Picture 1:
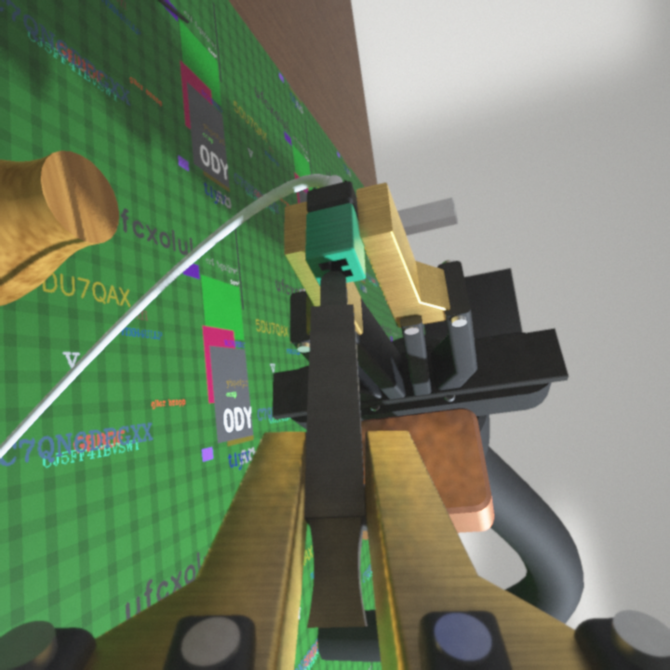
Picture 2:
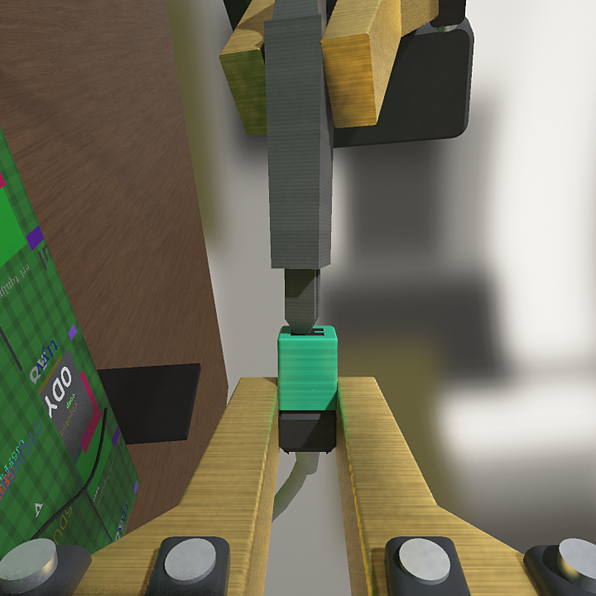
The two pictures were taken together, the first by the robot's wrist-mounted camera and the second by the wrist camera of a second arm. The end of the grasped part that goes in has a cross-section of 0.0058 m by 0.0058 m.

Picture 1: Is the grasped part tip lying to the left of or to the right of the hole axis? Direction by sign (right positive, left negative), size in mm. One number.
0
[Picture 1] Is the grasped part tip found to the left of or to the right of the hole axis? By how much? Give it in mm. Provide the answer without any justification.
0 mm
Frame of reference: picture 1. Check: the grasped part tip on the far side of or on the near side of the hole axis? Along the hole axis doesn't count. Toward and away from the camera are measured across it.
Far side
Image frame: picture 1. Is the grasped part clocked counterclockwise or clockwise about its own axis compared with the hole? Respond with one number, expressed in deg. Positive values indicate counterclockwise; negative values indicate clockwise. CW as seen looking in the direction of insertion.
-13
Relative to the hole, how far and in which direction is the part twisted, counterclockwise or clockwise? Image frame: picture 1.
It's twisted 13° clockwise.
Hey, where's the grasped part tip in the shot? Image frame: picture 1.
(334, 274)
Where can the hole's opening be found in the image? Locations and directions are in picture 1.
(336, 269)
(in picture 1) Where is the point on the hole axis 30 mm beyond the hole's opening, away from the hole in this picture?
(338, 389)
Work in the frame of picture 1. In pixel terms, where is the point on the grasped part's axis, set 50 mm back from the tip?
(337, 498)
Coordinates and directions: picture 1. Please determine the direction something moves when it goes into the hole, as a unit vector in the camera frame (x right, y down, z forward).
[-0.02, -0.85, 0.53]
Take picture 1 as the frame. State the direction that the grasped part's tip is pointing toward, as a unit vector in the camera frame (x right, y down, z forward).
[-0.02, -0.85, 0.53]
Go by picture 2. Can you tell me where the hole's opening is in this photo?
(307, 331)
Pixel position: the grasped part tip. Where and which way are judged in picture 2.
(302, 332)
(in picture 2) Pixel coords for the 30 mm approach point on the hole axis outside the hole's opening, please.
(307, 179)
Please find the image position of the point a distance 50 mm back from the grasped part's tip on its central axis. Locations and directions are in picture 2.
(302, 63)
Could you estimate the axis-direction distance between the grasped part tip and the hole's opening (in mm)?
0 mm
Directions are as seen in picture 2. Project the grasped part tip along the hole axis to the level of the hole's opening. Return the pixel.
(302, 333)
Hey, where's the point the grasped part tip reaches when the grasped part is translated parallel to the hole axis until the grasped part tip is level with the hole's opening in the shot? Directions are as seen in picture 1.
(334, 274)
